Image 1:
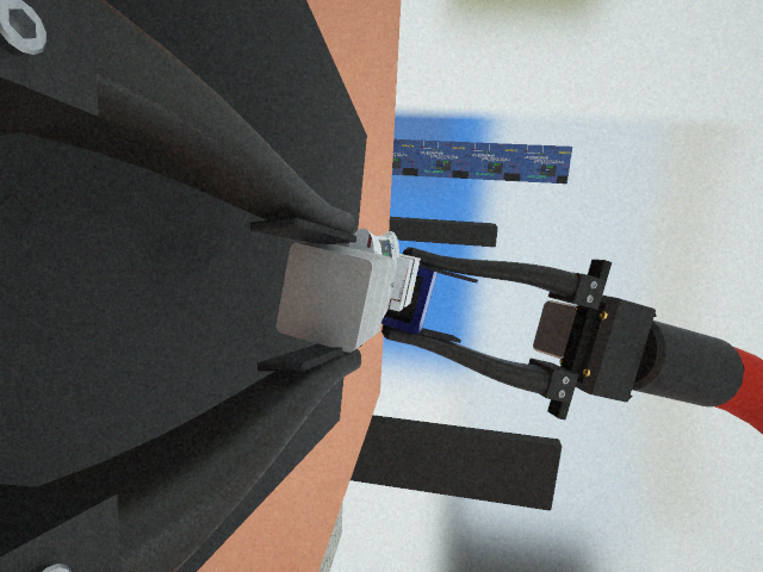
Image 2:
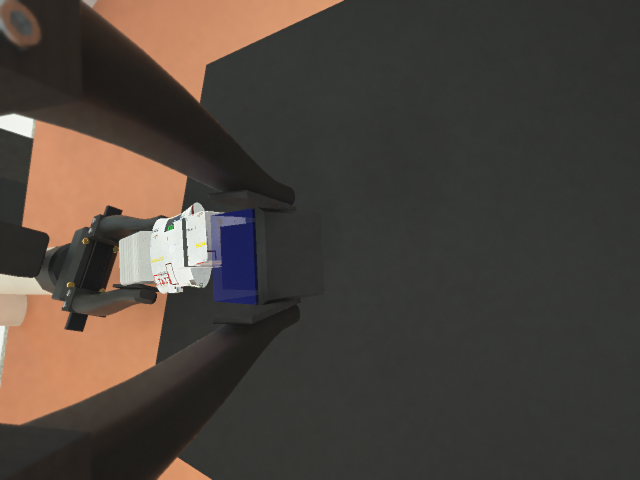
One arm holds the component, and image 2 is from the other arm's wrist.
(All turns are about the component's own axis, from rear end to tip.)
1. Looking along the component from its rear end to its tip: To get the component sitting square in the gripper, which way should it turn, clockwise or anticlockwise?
anticlockwise

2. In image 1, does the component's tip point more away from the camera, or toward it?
away

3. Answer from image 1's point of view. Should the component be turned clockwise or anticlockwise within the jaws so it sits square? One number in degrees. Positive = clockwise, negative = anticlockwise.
-17
